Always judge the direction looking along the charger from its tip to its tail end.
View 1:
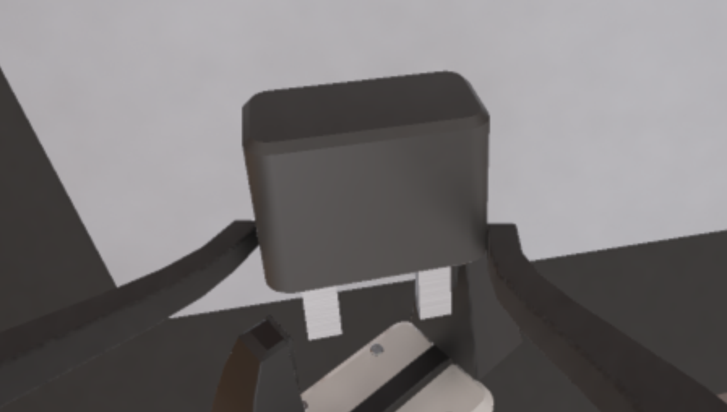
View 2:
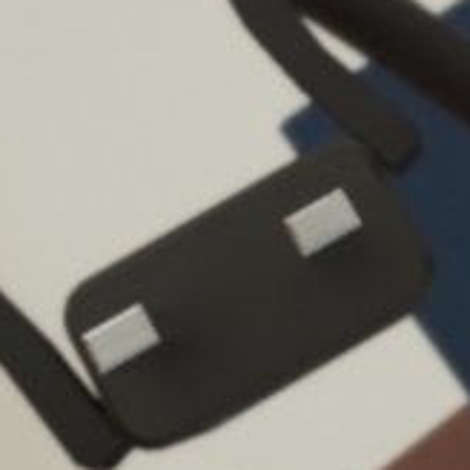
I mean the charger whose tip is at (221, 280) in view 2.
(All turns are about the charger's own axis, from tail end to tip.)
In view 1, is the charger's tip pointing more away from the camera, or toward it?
away
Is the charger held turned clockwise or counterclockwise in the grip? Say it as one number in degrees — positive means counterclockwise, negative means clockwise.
-16
